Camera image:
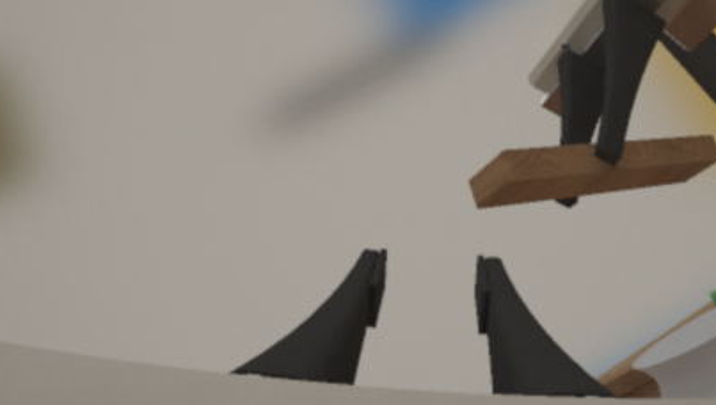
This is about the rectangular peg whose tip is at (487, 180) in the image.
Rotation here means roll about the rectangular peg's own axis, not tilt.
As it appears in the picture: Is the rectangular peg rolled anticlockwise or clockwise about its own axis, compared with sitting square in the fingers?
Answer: Clockwise

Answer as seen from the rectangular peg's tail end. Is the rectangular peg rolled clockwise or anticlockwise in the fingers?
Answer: Anticlockwise

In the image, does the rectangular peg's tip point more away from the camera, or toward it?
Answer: Toward
